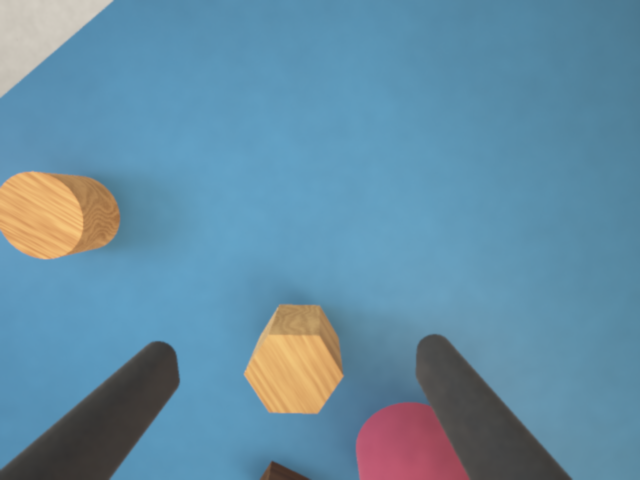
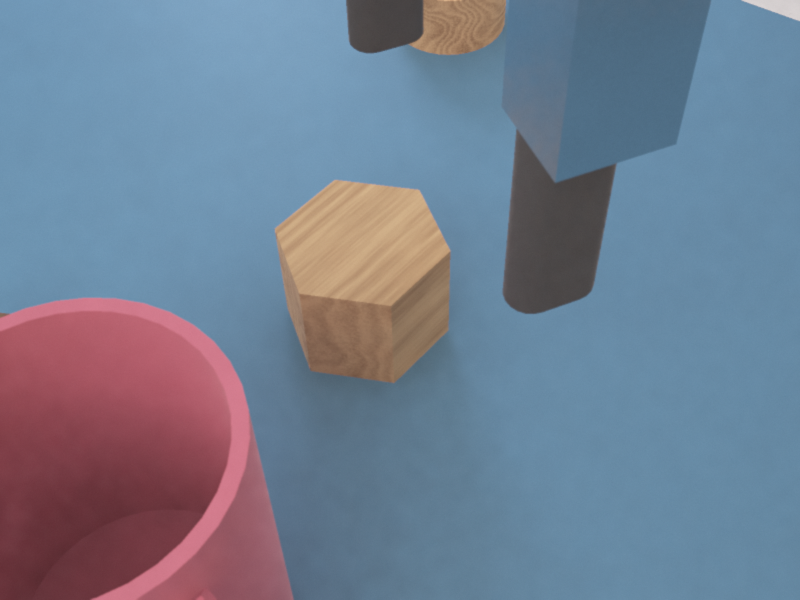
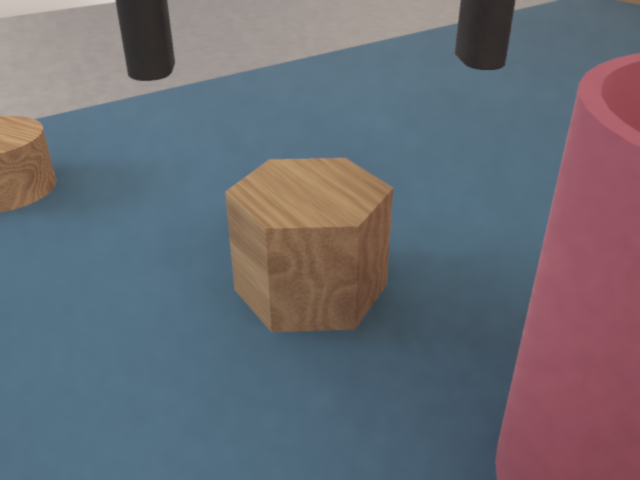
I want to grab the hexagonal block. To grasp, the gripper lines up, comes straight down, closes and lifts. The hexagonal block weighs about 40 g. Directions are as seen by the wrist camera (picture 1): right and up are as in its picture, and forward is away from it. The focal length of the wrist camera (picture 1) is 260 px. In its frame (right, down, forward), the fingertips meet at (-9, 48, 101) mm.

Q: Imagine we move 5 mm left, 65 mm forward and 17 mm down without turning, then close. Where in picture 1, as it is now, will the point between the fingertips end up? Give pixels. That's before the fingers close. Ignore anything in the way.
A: (298, 342)

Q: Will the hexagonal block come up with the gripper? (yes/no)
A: yes

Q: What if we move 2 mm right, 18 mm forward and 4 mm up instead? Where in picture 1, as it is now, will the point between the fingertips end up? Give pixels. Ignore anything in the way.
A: (304, 335)

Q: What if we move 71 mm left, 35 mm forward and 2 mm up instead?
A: (166, 328)

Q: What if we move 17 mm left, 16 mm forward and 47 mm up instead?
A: (262, 243)

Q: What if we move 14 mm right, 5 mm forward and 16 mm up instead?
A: (331, 318)

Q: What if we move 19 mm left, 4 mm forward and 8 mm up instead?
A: (251, 339)

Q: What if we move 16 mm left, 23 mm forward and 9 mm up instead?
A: (267, 322)
